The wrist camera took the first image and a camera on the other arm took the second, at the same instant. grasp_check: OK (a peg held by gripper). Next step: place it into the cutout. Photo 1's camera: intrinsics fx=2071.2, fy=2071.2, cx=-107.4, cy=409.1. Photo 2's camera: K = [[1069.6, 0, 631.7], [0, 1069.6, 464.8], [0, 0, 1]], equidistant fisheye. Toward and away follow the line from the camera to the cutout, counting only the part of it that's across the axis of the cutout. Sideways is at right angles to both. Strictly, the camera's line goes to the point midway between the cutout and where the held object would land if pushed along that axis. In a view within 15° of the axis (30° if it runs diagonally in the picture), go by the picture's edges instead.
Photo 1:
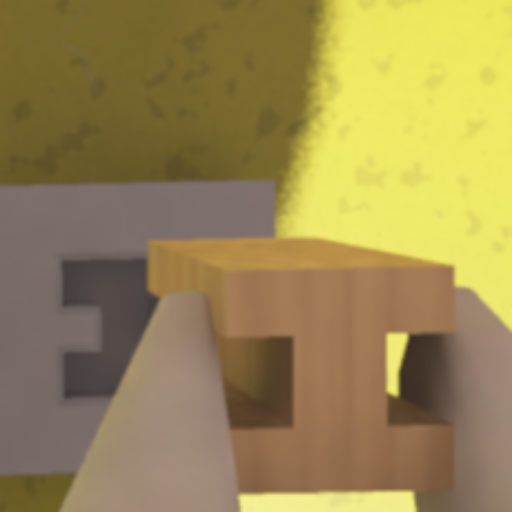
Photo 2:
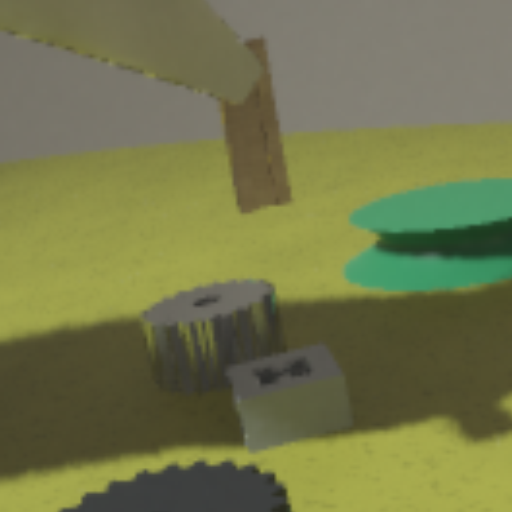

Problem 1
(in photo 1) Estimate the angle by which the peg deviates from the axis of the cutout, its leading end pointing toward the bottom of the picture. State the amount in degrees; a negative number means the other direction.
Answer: -1
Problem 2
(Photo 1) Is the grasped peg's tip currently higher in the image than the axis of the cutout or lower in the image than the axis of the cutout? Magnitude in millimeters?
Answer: higher, 3.2 mm
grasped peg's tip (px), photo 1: (232, 322)
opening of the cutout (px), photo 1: (132, 328)
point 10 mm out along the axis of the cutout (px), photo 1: (150, 336)
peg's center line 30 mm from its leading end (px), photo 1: (308, 364)
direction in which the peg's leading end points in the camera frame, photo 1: [0.02, -0.12, 0.99]
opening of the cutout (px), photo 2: (282, 370)
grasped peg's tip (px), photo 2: (264, 205)
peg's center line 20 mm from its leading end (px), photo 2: (249, 123)
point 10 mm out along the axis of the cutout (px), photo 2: (274, 332)
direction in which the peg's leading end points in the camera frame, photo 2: [0.11, 0.90, 0.41]
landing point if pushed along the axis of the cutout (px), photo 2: (295, 368)
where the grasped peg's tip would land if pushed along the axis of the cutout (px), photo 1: (140, 293)
